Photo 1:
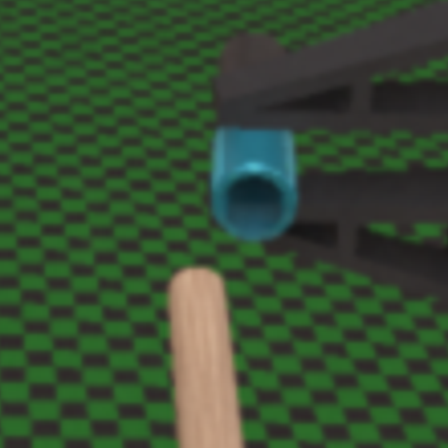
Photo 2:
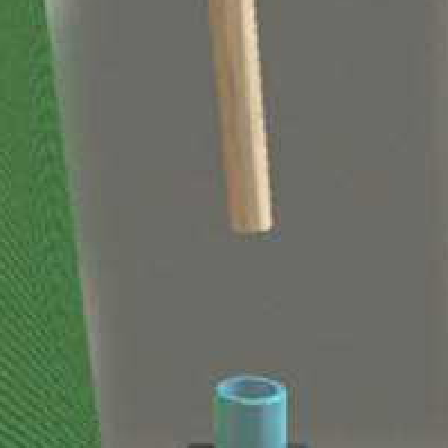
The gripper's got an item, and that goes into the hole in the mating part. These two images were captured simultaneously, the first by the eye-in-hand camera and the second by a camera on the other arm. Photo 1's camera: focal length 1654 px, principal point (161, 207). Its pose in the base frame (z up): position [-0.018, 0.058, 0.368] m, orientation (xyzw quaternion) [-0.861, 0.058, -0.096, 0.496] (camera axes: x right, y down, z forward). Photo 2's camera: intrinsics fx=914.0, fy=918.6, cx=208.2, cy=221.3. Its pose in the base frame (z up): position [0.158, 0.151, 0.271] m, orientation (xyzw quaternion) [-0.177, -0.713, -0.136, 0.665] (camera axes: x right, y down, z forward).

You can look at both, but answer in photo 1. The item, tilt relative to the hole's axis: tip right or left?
Left
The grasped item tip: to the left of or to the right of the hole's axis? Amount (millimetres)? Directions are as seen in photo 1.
6.7 mm left
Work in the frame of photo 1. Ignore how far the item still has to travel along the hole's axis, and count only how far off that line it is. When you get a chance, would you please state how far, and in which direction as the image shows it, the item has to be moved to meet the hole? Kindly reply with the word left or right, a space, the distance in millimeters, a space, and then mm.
right 6.7 mm
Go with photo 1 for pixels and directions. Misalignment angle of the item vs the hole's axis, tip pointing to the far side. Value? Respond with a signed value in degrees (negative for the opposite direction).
-6
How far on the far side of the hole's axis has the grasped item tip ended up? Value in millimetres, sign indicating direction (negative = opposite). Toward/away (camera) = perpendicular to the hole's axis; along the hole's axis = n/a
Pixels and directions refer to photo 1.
-0.5
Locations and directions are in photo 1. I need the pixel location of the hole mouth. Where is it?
(254, 204)
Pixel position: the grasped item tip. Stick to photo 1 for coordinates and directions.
(196, 291)
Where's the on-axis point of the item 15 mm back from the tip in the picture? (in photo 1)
(203, 370)
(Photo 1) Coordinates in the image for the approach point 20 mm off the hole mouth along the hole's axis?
(254, 279)
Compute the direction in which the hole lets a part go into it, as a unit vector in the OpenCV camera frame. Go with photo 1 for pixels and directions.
[0.05, -0.44, 0.90]
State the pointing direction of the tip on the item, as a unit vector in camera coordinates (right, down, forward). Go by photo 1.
[-0.03, -0.53, 0.85]
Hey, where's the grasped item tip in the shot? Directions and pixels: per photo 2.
(250, 226)
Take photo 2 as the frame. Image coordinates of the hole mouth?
(249, 388)
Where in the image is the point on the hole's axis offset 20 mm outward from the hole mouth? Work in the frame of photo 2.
(251, 262)
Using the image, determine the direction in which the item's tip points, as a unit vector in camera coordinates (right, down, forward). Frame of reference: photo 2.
[0.10, 0.96, 0.28]
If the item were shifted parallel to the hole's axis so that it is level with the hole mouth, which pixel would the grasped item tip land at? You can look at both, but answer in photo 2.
(249, 373)
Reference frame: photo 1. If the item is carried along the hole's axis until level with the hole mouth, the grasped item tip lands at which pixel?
(201, 200)
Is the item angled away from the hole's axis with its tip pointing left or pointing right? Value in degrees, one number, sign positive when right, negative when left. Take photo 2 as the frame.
+5
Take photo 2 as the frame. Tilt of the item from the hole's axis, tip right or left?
Right
